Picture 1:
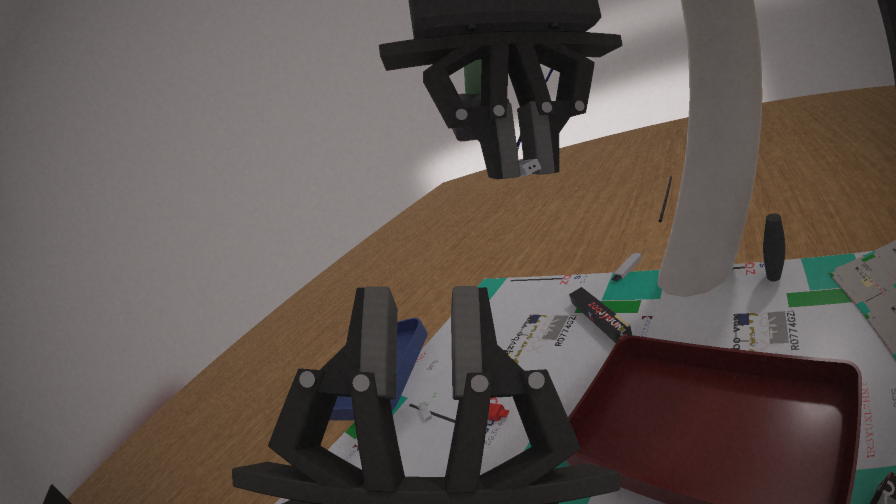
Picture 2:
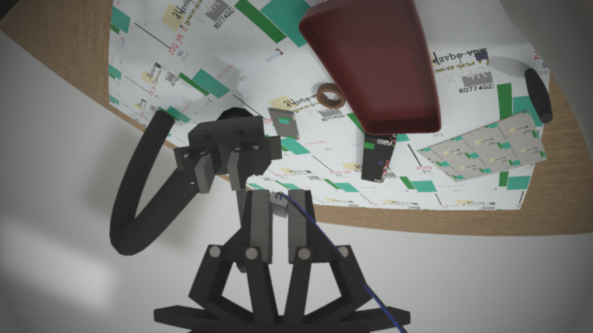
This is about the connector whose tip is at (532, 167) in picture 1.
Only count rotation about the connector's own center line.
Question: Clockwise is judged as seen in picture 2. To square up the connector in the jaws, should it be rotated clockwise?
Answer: no
